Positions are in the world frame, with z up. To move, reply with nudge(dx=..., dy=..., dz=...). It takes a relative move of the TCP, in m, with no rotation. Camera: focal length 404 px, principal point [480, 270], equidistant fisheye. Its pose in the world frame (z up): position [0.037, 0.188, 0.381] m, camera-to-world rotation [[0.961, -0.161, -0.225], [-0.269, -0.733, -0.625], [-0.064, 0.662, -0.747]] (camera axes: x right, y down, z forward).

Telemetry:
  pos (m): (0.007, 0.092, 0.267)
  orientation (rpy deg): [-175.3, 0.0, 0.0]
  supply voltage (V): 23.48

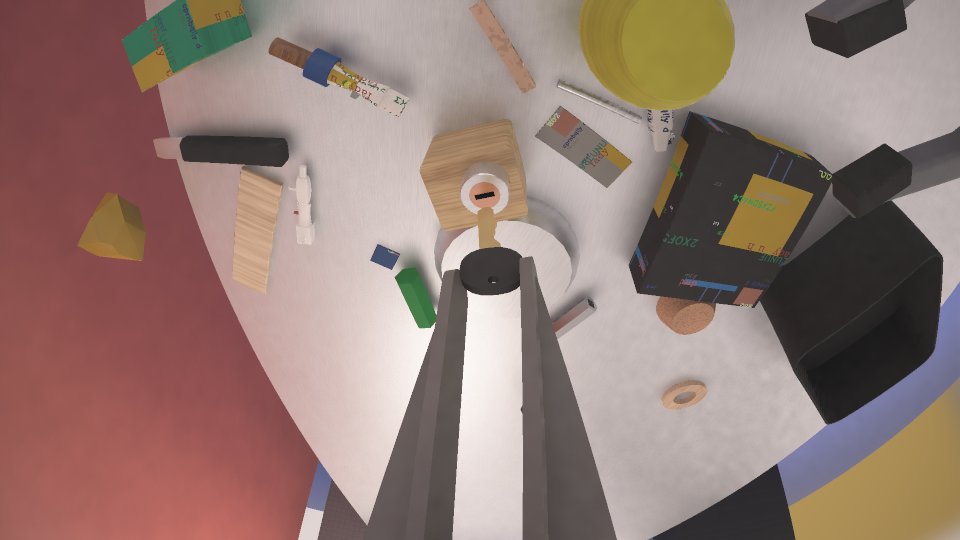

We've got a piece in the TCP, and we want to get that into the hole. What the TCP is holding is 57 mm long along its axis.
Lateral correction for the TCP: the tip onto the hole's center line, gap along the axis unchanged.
nudge(dx=-0.001, dy=0.003, dz=0.000)
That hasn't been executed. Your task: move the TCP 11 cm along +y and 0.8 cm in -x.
nudge(dx=-0.008, dy=0.110, dz=0.000)
